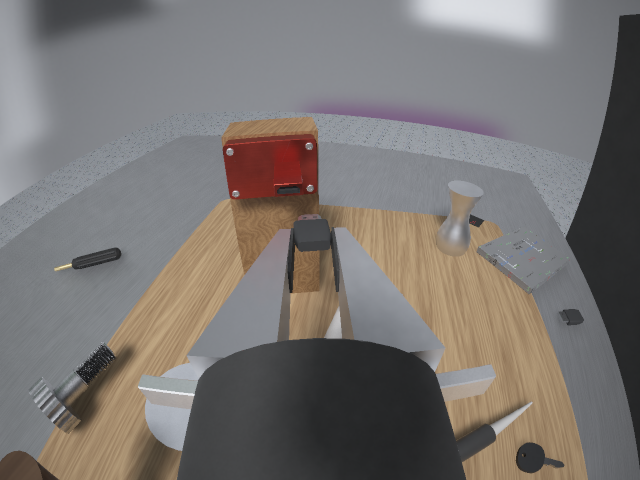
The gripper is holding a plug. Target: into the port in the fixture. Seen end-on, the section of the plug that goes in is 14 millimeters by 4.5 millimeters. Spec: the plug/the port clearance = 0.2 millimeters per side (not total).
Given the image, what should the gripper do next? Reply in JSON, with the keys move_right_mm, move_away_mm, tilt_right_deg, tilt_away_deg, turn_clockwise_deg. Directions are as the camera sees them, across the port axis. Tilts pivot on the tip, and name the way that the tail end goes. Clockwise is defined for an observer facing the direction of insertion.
{"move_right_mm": -10.6, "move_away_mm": -14.5, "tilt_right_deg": 0, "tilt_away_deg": 3, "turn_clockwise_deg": 0}

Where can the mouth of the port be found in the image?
[288, 190]

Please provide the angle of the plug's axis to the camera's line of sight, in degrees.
28 degrees

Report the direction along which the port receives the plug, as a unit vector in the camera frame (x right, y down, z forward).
[-0.12, -0.57, 0.81]

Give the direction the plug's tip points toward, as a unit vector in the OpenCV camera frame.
[-0.11, -0.52, 0.85]

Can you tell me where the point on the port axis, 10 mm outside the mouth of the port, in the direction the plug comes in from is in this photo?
[289, 197]

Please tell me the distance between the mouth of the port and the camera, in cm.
19.5 cm

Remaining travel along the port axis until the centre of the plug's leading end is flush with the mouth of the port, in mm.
11.9 mm

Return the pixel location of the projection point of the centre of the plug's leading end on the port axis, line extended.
[289, 198]

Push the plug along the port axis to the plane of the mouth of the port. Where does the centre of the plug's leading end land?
[307, 208]

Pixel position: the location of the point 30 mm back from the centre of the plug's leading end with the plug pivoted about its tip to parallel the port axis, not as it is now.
[314, 246]
